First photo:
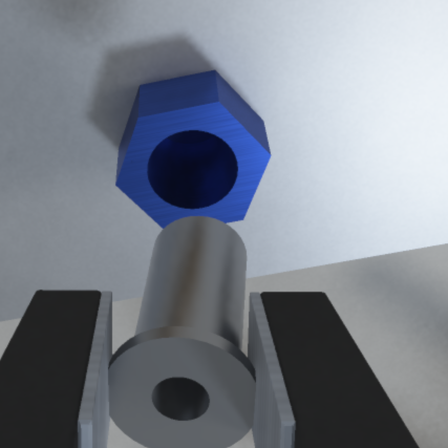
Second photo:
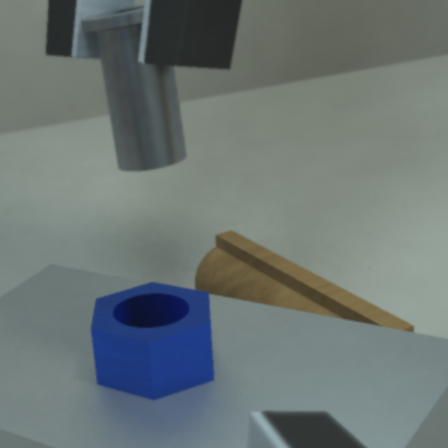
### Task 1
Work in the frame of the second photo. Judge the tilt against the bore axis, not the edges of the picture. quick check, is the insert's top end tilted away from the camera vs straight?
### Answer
yes

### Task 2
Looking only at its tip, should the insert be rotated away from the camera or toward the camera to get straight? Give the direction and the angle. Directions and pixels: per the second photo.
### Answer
Away from the camera, 5°

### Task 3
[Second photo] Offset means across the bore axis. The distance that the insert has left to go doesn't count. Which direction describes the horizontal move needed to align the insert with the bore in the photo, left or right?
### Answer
Left

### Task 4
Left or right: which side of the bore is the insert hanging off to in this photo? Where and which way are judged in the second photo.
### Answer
right

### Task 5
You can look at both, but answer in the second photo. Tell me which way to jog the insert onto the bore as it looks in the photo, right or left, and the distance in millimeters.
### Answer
Left, 3 millimeters

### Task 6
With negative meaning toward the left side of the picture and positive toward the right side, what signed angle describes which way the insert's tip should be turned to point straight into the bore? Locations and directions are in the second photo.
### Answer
-4°

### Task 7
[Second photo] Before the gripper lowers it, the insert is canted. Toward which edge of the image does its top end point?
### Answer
Left

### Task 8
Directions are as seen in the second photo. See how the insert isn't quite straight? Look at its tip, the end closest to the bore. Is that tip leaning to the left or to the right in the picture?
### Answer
Right

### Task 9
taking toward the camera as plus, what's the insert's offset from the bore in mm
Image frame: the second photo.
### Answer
-3 mm

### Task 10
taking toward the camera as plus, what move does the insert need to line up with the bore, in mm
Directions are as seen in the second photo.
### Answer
+3 mm
